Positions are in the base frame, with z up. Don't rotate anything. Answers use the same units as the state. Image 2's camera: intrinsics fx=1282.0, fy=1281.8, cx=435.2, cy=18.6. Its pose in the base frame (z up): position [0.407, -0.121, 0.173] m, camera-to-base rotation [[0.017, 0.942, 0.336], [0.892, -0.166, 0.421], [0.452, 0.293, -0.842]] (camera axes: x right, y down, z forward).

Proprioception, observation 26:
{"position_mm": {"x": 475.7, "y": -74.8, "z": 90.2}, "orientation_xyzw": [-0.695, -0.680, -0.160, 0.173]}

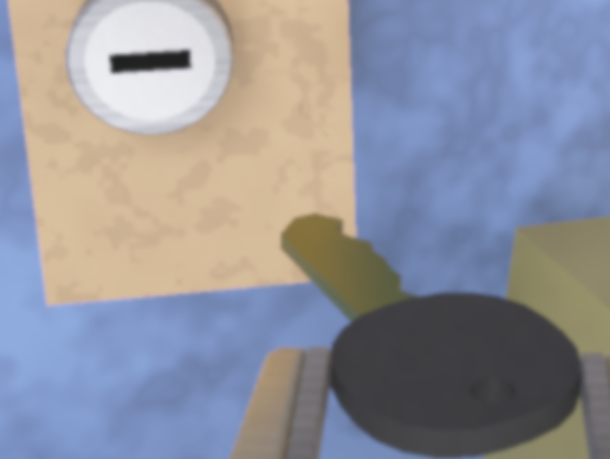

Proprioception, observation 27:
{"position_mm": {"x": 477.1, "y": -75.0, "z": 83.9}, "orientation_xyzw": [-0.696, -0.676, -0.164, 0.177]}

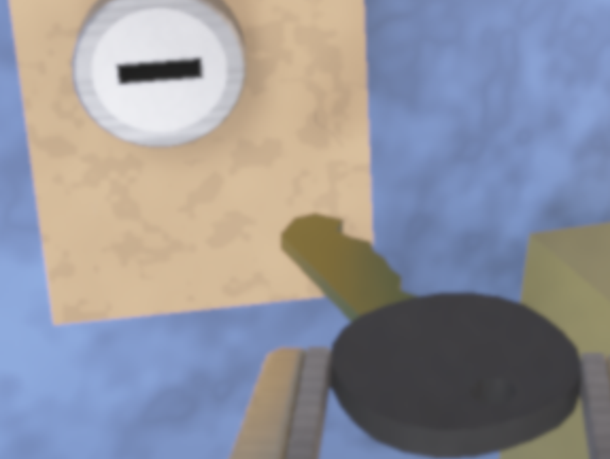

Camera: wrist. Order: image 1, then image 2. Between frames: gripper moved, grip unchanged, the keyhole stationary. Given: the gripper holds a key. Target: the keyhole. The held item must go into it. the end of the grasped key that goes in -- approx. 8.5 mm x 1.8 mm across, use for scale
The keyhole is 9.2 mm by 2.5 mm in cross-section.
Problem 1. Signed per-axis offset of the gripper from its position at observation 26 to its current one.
{"x": 1.4, "y": -0.2, "z": -6.3}

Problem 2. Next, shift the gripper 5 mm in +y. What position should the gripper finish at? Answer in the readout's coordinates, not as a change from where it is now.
{"x": 477.1, "y": -70.0, "z": 83.9}
